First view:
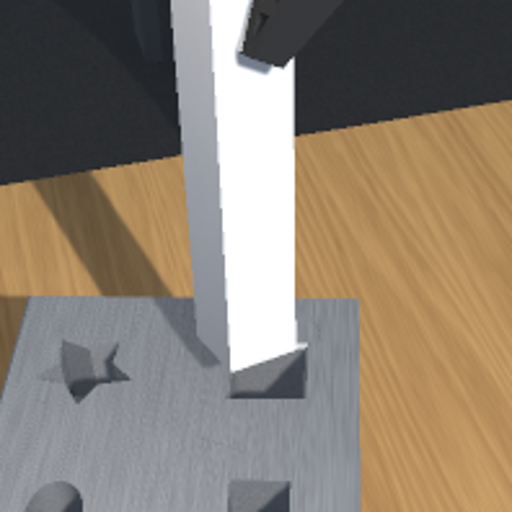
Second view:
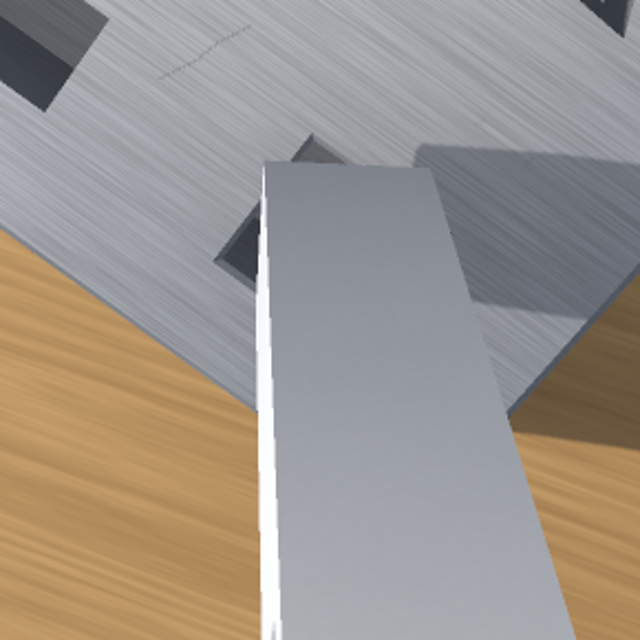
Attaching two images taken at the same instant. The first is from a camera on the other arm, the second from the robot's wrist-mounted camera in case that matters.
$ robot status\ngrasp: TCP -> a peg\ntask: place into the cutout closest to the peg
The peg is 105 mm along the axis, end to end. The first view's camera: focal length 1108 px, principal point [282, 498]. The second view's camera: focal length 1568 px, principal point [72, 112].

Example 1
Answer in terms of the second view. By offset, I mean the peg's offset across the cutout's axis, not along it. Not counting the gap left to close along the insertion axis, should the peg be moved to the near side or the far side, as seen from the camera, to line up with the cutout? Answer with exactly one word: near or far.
far
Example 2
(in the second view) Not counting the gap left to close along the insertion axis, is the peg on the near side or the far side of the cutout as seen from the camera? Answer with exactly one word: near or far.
near
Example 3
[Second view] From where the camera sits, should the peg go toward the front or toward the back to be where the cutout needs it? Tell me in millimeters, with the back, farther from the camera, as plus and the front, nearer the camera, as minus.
+6 mm
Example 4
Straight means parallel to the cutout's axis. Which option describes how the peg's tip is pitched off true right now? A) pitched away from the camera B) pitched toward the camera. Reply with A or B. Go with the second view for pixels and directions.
B
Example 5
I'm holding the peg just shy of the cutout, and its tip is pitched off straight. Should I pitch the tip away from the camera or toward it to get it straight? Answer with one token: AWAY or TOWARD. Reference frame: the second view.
AWAY
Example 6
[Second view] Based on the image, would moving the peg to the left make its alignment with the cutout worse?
No
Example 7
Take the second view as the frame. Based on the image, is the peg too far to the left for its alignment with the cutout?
No
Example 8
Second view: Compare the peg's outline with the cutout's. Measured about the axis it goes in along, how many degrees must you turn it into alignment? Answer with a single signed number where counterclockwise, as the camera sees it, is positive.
-32 degrees
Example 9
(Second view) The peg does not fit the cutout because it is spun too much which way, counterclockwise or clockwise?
counterclockwise
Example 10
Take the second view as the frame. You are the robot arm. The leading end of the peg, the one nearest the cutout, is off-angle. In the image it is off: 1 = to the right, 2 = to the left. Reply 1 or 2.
2
